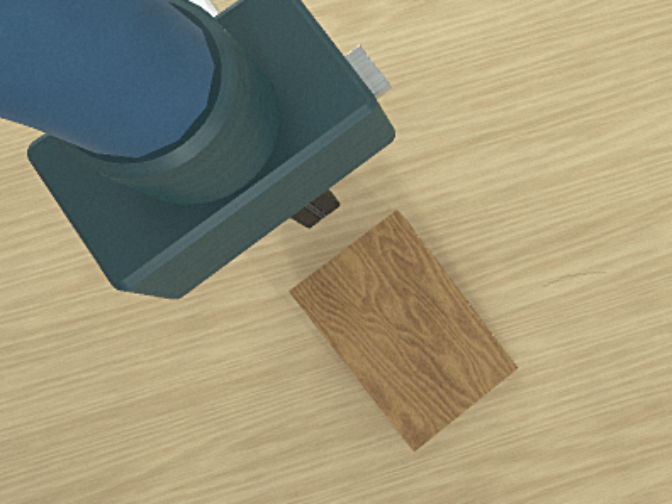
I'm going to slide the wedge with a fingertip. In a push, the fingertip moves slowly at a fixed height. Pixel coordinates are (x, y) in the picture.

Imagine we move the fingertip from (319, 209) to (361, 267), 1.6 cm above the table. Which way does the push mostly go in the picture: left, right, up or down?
down

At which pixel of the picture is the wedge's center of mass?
(392, 310)

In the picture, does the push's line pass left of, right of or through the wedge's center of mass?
Through it

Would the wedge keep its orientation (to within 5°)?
Yes.
